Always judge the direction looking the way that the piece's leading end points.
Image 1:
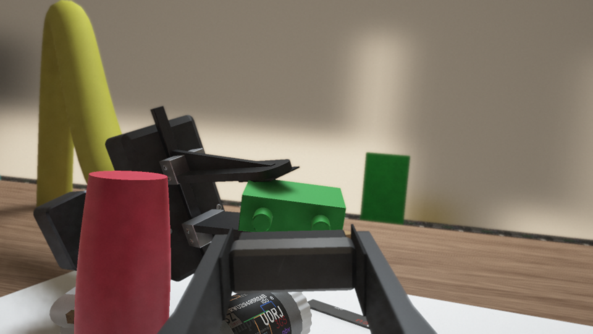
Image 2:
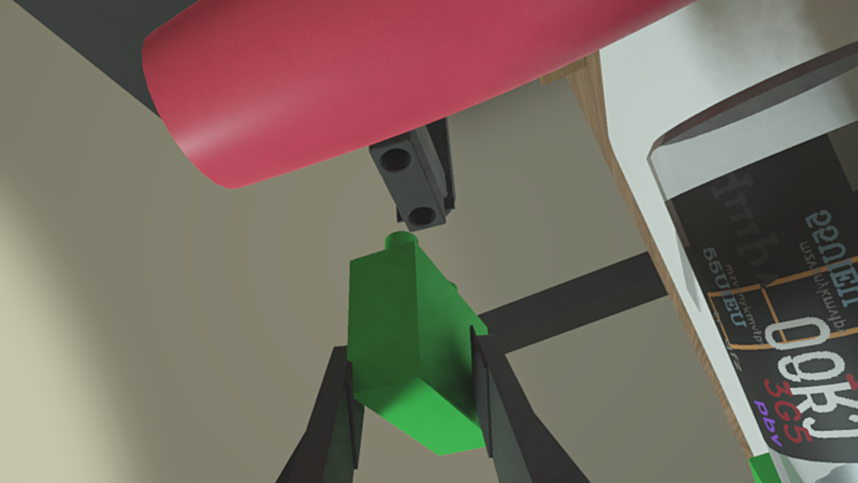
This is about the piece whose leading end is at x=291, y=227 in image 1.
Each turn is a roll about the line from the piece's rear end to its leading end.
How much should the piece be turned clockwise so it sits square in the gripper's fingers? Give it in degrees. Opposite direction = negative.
24
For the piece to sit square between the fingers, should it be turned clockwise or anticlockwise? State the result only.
Clockwise
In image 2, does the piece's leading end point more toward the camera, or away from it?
Away
